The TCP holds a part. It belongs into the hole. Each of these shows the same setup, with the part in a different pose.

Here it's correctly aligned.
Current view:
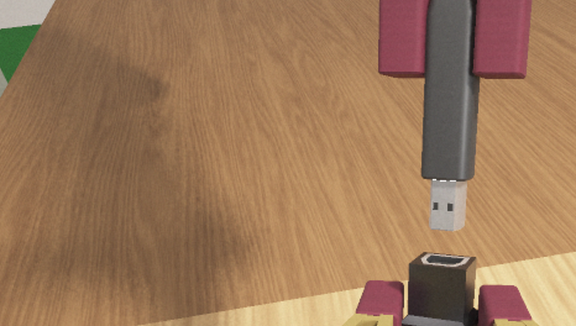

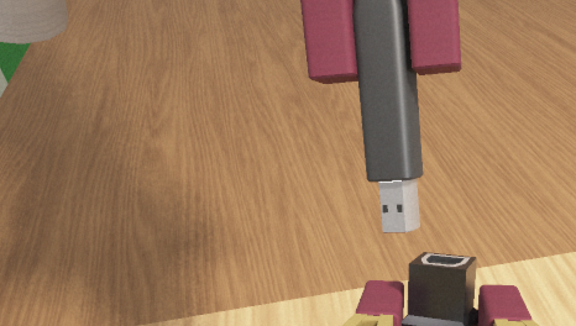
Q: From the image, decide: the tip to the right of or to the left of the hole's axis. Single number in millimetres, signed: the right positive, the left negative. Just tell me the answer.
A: -11.0
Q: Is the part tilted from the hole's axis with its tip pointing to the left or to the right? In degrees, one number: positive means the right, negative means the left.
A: 6
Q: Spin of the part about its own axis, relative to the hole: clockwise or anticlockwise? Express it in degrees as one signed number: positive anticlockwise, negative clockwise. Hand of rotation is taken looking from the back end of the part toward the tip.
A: -1
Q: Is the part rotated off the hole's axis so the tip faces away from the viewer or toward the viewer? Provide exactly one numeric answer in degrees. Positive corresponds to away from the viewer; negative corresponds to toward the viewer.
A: -2
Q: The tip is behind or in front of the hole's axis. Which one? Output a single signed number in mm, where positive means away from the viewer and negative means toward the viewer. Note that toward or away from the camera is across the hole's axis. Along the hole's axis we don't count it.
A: -4.3
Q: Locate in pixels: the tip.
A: (399,230)
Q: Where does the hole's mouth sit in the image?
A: (443,260)
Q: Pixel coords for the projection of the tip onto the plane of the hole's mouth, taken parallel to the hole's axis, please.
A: (398,262)
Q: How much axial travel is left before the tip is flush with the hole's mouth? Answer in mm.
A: 8.0 mm

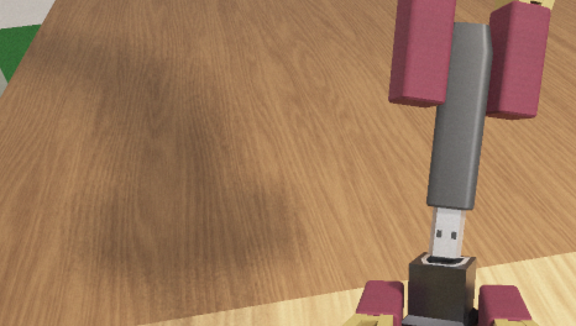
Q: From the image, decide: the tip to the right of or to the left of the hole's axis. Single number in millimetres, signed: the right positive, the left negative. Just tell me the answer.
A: 0.0
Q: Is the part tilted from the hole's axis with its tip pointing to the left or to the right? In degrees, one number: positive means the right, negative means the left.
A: -4
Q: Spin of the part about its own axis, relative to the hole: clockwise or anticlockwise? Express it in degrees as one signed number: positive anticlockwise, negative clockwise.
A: 12
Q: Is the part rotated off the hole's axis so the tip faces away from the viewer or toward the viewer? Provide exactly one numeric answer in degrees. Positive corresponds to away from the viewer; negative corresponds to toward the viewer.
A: -5
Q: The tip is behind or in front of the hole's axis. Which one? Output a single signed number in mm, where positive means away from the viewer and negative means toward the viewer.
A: 0.3
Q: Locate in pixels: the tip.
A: (444,255)
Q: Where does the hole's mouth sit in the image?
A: (443,260)
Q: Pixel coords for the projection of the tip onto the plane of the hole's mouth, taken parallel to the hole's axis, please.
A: (443,260)
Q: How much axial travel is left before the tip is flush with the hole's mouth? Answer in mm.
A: 1.1 mm

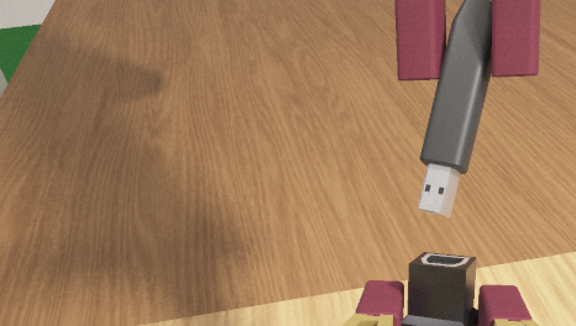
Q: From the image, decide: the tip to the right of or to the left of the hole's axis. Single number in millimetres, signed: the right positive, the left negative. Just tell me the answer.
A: -3.4
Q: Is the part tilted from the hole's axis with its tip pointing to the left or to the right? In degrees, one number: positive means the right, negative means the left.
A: -11
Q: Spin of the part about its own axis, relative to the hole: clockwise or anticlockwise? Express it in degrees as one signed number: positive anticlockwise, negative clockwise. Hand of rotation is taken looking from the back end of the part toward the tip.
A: 0
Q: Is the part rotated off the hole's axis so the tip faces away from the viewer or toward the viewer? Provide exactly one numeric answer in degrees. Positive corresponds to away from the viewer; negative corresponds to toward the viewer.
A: -13
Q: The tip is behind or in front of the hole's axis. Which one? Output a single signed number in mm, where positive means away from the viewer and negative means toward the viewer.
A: 8.2
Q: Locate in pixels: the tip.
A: (432,213)
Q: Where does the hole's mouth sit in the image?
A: (443,260)
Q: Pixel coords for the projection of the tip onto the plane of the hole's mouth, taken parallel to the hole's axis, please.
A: (430,252)
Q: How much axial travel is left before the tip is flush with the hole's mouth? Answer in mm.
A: 10.3 mm

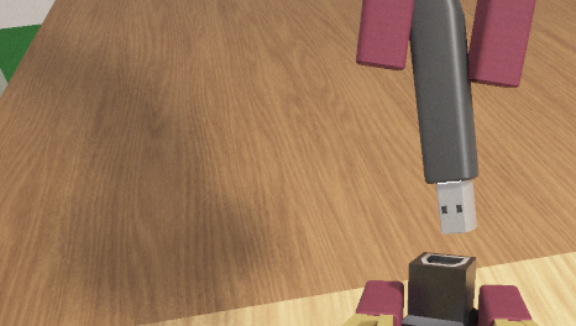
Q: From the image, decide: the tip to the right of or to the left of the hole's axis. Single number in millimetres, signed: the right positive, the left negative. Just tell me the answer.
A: 2.9
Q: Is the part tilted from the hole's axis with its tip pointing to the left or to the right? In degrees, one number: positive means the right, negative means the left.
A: 9
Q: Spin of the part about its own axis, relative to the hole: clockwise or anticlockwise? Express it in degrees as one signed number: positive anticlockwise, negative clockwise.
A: 0
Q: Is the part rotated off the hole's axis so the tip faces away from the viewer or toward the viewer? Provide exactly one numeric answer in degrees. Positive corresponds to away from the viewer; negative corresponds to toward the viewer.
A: -2
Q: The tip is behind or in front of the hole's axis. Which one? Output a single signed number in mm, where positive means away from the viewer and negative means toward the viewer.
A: -3.5
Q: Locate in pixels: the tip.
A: (457,231)
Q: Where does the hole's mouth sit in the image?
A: (443,260)
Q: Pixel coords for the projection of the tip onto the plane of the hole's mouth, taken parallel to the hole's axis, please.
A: (455,264)
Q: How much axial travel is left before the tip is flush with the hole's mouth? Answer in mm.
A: 8.2 mm

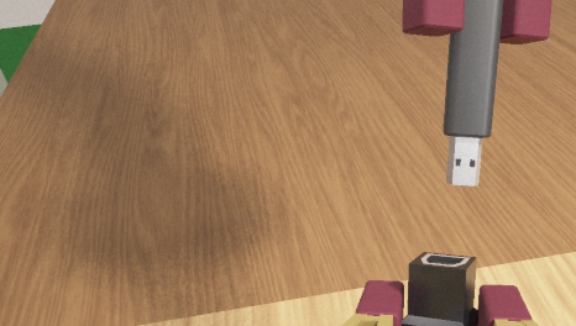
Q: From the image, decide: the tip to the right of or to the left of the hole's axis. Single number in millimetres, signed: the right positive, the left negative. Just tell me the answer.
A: 3.6
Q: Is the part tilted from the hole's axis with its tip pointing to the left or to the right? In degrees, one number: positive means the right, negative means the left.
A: -2
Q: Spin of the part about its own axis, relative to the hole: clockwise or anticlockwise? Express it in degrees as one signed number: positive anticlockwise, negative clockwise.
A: 16
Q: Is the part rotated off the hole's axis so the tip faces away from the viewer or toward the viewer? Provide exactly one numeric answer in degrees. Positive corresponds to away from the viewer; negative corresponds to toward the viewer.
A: 0
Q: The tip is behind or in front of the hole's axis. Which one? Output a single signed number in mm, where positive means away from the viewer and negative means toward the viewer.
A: 8.5
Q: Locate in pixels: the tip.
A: (462,184)
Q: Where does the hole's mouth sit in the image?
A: (443,260)
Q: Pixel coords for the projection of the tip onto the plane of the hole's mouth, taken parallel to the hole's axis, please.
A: (458,253)
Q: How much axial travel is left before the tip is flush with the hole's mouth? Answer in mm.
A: 17.9 mm
